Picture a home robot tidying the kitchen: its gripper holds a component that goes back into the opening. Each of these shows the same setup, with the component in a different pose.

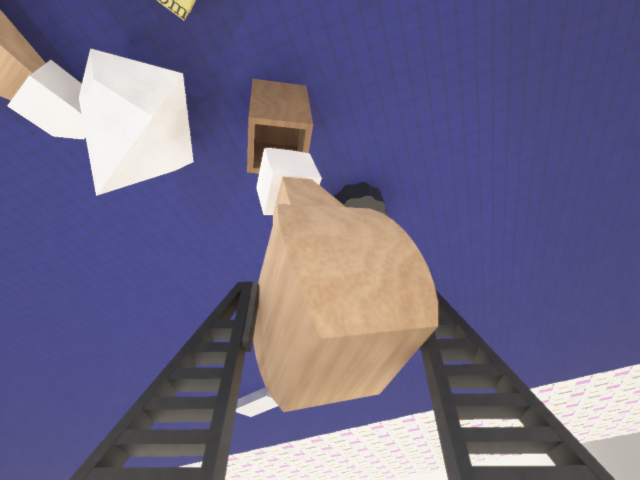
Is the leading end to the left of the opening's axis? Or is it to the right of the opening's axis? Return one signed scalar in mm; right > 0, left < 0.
-0.2
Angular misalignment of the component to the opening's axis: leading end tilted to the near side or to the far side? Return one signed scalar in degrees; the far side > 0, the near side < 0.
-1
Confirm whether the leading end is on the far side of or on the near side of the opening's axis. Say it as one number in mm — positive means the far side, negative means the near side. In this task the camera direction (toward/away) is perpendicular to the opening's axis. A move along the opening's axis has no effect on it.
2.0
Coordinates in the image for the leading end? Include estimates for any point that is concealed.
x=278, y=159
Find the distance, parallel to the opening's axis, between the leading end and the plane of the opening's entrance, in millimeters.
4.4 mm

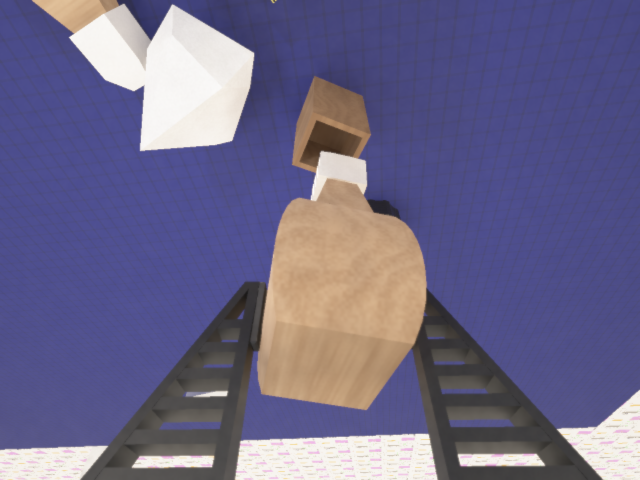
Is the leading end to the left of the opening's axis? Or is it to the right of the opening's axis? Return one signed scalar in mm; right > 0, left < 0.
3.4
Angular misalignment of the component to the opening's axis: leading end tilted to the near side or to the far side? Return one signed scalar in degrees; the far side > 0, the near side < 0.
1
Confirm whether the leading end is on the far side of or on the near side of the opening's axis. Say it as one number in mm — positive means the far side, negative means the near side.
5.5
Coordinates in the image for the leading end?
x=338, y=164
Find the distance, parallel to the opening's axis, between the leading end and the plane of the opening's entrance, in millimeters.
2.8 mm

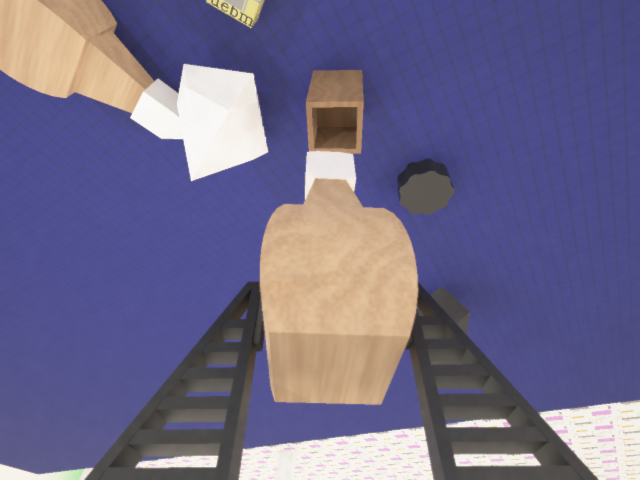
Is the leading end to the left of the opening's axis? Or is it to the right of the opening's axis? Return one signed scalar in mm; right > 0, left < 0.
-1.6
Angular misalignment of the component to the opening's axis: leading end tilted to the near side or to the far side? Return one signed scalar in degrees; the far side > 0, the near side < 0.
0
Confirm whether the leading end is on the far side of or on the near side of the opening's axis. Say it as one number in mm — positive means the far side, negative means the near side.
3.7
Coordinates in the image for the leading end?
x=328, y=161
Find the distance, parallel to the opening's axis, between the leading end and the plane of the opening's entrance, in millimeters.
23.4 mm

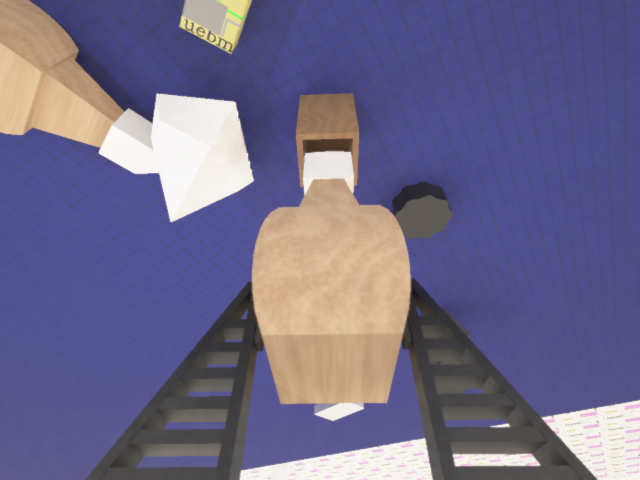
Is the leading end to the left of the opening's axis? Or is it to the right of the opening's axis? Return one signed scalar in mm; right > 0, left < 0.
0.0
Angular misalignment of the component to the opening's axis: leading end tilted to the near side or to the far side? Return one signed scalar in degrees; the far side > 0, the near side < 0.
0
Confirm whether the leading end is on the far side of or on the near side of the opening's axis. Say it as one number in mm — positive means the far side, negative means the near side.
0.0
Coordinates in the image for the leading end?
x=328, y=161
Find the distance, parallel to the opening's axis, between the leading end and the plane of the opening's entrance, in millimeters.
0.2 mm

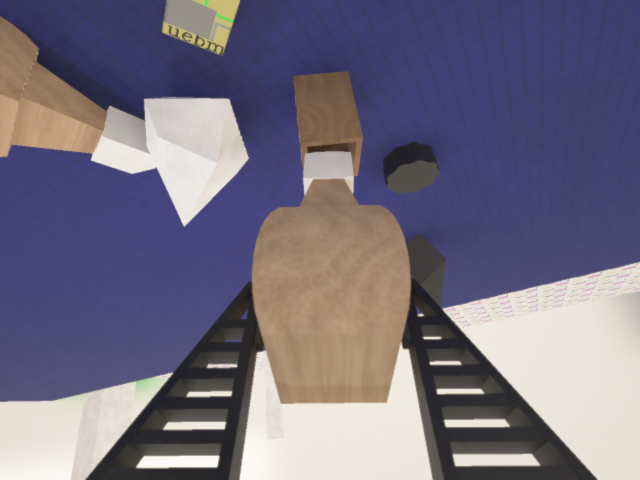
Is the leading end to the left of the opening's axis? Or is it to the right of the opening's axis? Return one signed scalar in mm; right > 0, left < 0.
-1.5
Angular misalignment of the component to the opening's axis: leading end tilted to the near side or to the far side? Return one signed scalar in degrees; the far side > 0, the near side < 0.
20
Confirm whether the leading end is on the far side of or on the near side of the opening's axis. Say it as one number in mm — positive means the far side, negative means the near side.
-3.7
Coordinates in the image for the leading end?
x=328, y=161
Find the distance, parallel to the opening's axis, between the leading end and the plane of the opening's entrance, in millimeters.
3.1 mm

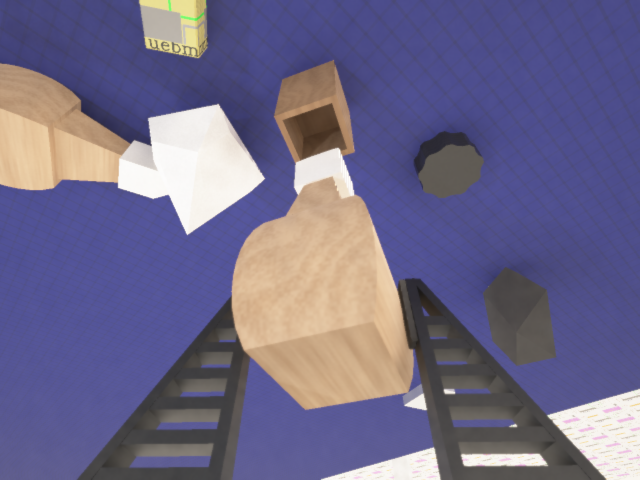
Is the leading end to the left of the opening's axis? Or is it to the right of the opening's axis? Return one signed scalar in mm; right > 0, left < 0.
3.7
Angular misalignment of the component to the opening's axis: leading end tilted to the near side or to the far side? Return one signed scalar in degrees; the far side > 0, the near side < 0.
0
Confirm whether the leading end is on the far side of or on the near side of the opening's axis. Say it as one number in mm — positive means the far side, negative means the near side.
12.4
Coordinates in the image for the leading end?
x=324, y=162
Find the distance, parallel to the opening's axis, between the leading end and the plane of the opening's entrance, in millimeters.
0.9 mm

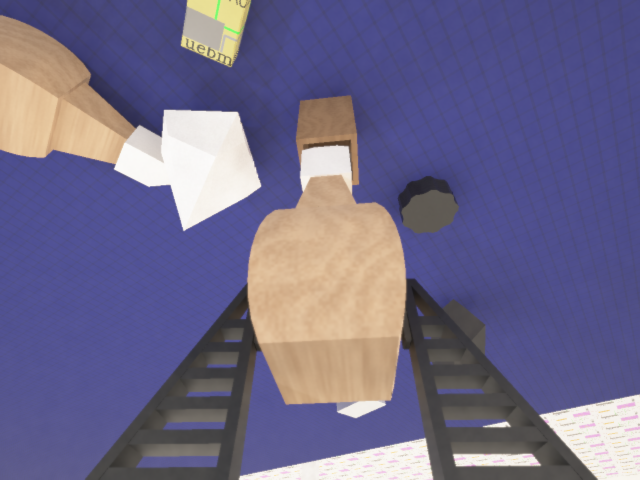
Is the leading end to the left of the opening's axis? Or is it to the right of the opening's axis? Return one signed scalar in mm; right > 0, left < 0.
-1.0
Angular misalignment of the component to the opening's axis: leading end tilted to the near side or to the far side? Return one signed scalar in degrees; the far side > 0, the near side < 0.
-2
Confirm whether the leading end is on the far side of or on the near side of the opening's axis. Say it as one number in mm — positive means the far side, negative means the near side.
-6.0
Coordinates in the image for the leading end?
x=326, y=156
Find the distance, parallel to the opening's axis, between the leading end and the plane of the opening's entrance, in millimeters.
4.3 mm

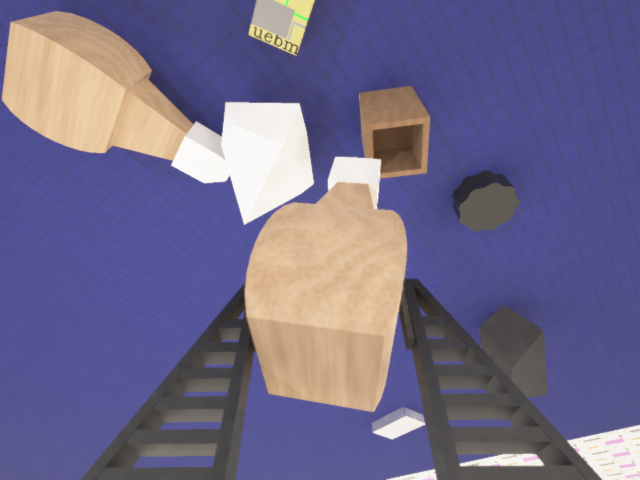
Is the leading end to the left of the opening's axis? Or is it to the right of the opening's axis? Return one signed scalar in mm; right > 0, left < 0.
-17.5
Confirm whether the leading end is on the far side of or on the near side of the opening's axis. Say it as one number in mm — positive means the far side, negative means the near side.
1.0
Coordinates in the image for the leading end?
x=359, y=167
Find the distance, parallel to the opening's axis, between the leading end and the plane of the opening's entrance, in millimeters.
3.9 mm
